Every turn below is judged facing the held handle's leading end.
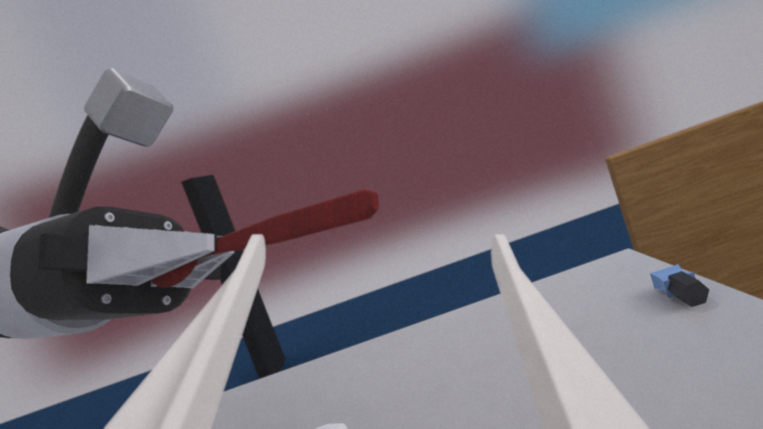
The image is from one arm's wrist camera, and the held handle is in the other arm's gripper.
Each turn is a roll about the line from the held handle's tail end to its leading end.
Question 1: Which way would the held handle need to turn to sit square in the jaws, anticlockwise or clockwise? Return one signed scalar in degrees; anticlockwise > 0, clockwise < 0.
5
